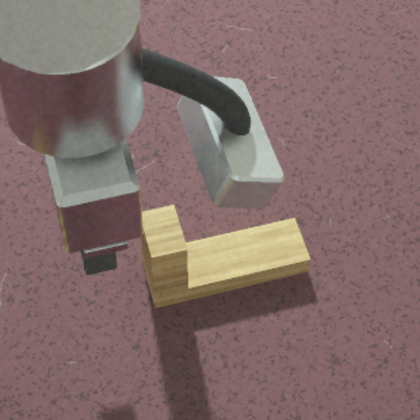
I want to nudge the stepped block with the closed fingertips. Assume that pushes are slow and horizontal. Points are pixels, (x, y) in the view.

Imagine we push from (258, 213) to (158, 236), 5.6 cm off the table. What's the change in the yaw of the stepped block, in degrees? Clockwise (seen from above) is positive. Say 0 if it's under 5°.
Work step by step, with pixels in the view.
In the view, it goes mostly left.
The center of mass is at (202, 258). Projected to the push's height, it's at (202, 225).
The push's line passes through the center of mass.
Pushing left, through the center of mass, slides it with almost no turn.
Answer: 0
